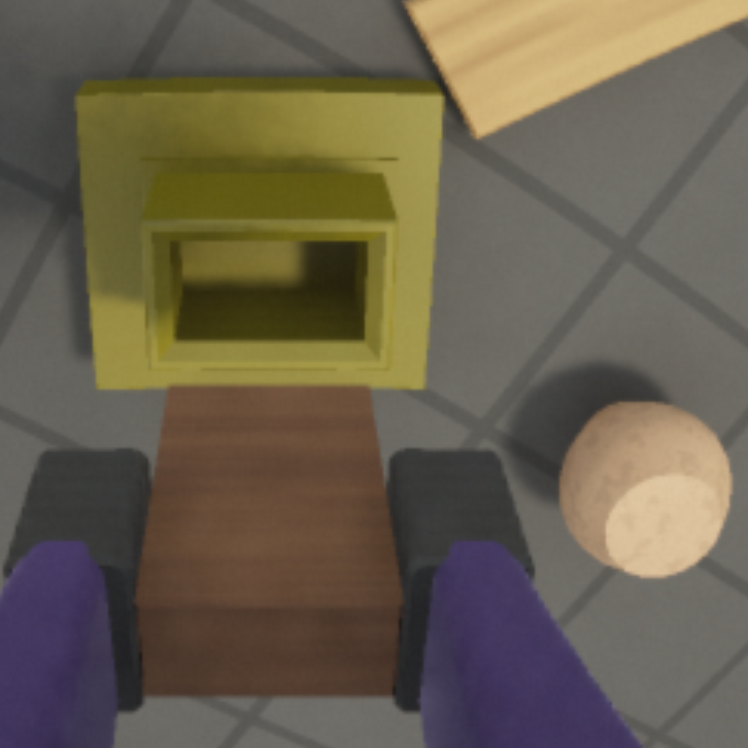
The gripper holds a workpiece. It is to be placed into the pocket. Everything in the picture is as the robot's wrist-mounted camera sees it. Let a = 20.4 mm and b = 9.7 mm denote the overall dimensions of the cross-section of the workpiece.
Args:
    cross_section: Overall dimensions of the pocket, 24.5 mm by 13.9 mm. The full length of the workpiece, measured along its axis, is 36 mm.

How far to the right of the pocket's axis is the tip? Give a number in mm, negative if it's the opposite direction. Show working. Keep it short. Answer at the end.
Tip at (268, 425), pocket at (269, 297)
Gap along the axis ≈ 29.3 mm
Pushed straight in, it lands at (268, 311)
Its miss has a component of 0.4 px left
Scale that way ≈ 8.01 px/mm
Offset = 0.4 / 8.01 = 0.0 mm
Final answer: 0.0
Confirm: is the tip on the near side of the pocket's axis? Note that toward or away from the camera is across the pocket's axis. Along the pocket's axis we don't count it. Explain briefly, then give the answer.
Tip at (268, 425), pocket at (269, 297)
Gap along the axis ≈ 29.3 mm
Pushed straight in, it lands at (268, 311)
Its miss has a component of 13.7 px to the far side
Scale that way ≈ 7.29 px/mm
Offset = 13.7 / 7.29 = 1.9 mm
Final answer: no
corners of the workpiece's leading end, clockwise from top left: (168, 384), (369, 384), (365, 465), (172, 465)
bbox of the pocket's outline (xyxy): [168, 247, 369, 348]
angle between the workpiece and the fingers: 0°
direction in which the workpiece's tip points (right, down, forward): [0.00, -0.60, 0.80]
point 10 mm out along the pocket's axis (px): (269, 331)
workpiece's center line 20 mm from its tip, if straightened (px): (268, 535)
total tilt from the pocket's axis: 0°
